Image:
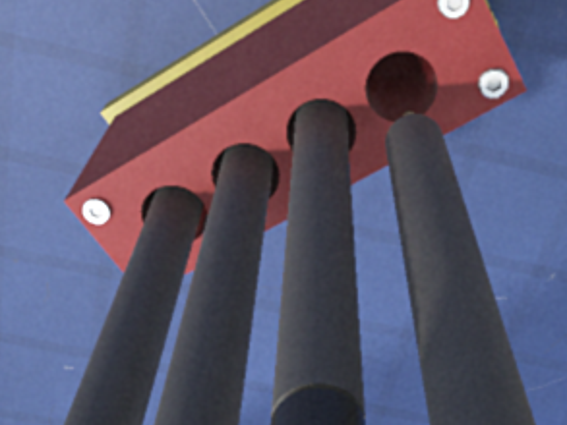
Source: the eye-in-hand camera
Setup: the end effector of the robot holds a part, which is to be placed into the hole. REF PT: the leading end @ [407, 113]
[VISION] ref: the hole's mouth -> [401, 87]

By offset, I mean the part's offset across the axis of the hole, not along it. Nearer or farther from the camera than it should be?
farther

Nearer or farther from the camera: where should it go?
nearer

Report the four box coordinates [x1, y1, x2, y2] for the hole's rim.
[365, 51, 437, 122]

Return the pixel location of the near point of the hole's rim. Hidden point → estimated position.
[393, 52]

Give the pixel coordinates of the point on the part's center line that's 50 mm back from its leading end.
[432, 218]

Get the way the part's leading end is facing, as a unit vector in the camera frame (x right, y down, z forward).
[0.00, -0.54, 0.84]

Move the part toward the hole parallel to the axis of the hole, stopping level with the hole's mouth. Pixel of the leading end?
[407, 113]

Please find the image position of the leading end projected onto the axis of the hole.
[401, 87]
